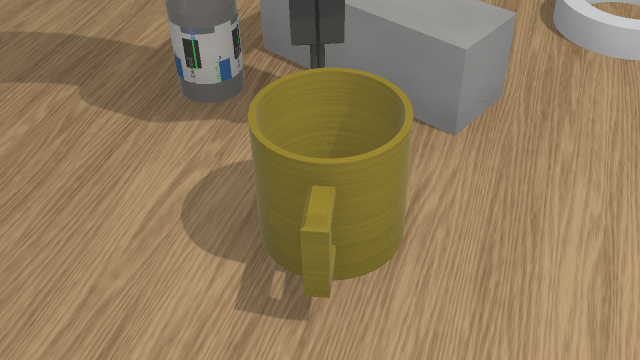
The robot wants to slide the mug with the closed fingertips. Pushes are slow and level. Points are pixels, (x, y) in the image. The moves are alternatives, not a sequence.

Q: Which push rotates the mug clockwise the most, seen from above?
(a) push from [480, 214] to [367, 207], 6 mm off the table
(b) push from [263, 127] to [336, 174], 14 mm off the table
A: (b)

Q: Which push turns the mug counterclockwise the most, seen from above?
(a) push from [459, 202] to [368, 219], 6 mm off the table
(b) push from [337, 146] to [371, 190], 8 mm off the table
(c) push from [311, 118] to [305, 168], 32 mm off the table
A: (c)

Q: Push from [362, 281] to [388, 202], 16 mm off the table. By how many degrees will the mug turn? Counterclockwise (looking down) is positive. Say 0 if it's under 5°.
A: 38

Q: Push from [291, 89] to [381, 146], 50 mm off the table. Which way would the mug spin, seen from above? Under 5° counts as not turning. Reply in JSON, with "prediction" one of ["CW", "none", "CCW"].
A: {"prediction": "CW"}

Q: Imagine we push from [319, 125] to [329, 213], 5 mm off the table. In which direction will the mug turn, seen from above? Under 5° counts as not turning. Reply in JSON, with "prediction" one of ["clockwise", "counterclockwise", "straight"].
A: {"prediction": "straight"}

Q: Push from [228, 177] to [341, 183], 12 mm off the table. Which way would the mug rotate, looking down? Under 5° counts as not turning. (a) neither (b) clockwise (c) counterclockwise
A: b

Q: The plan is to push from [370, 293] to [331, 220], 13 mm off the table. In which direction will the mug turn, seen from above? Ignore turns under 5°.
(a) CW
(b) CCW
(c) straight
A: c

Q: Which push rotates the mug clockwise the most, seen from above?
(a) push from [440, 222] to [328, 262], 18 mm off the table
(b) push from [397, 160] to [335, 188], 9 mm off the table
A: (a)
